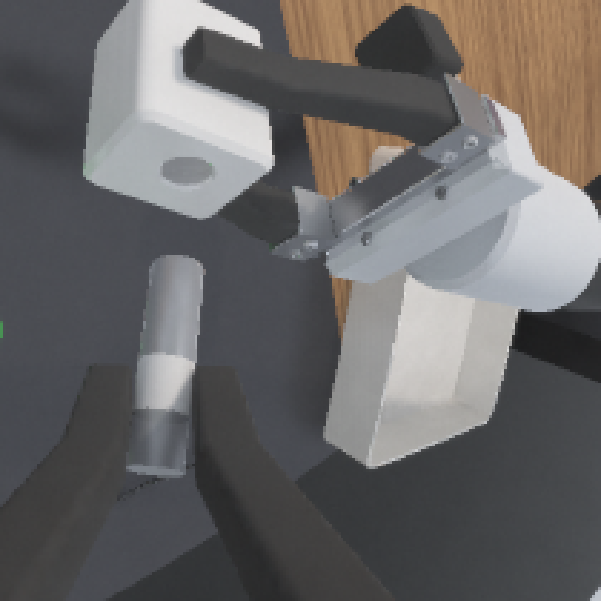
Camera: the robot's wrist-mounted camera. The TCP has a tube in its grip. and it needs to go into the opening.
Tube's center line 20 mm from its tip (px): (168, 350)
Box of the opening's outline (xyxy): [161, 158, 212, 188]
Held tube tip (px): (177, 265)
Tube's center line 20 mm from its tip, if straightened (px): (177, 350)

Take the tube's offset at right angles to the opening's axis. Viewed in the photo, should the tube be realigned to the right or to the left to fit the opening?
Right

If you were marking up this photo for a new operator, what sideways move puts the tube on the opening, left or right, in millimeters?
Right, 1.9 mm
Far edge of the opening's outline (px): (186, 188)
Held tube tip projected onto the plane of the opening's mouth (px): (178, 171)
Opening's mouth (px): (186, 173)

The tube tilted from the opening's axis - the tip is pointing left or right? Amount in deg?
Right, 5°

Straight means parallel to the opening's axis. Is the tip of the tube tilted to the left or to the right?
The tip is tilted to the right.

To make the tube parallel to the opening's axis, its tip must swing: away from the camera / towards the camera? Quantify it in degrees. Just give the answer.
0°

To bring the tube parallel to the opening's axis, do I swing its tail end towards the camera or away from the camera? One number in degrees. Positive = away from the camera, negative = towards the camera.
0
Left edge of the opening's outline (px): (160, 173)
